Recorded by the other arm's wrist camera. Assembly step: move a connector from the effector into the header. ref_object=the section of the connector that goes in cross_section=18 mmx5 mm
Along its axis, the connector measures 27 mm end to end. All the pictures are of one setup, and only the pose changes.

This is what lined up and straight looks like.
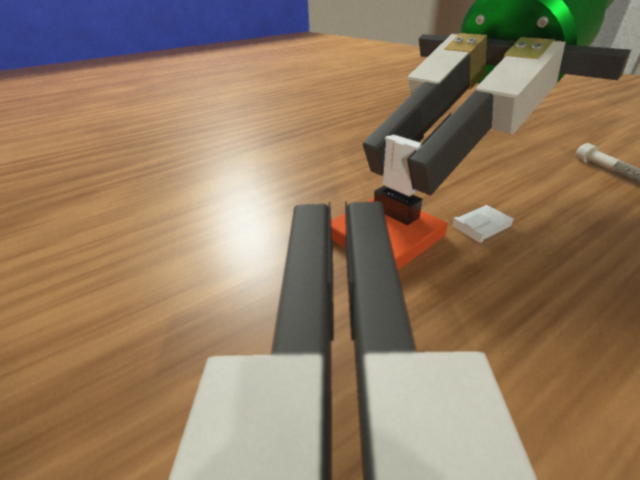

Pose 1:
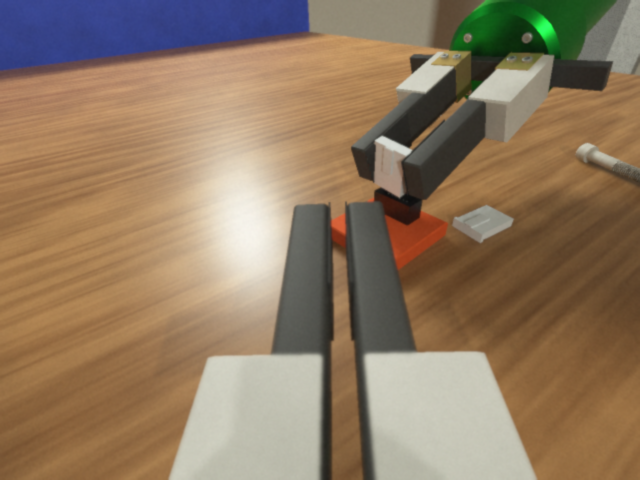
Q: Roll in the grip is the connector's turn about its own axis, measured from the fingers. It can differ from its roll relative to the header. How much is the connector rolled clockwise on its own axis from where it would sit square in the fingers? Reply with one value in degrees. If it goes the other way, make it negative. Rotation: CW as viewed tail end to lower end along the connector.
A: 1

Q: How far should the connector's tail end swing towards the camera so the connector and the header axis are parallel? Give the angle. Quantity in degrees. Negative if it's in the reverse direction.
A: -12
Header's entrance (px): (398, 194)
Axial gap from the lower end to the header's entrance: 3.3 mm
